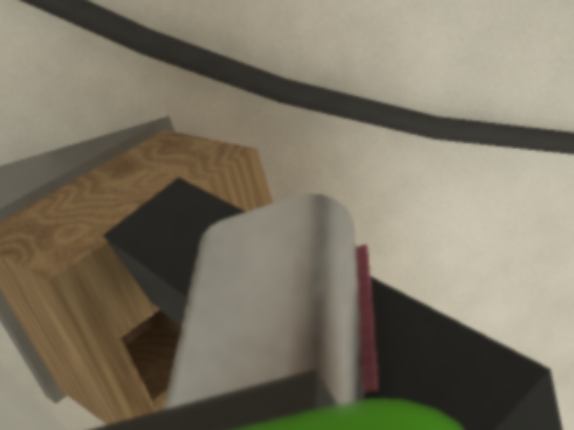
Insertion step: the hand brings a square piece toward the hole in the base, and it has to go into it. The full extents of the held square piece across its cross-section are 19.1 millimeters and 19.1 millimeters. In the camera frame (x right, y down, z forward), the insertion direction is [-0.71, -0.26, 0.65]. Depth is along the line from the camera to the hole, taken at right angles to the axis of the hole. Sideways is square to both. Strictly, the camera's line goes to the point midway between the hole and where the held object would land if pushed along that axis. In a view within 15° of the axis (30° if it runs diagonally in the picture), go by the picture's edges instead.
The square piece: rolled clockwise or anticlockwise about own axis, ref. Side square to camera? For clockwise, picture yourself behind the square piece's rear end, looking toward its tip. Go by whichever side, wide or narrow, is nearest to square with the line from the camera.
clockwise
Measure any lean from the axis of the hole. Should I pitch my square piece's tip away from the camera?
No.
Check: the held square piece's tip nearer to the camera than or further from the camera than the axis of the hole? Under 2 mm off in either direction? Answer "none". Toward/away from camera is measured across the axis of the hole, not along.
nearer
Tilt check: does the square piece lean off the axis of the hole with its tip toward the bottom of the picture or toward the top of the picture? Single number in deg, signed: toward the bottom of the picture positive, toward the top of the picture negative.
-8
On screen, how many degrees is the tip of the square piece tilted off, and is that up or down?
8°, up
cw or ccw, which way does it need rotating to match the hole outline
cw
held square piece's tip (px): [164, 240]
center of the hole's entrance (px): [173, 346]
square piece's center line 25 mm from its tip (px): [229, 283]
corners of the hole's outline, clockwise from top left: [123, 338], [191, 289], [217, 353], [154, 403]
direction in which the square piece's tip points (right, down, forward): [-0.62, -0.36, 0.70]
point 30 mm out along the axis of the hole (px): [260, 393]
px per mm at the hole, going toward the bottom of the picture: 4.4
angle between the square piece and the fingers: 41°
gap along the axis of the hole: 5.9 mm
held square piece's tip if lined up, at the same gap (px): [188, 354]
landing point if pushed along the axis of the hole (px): [148, 234]
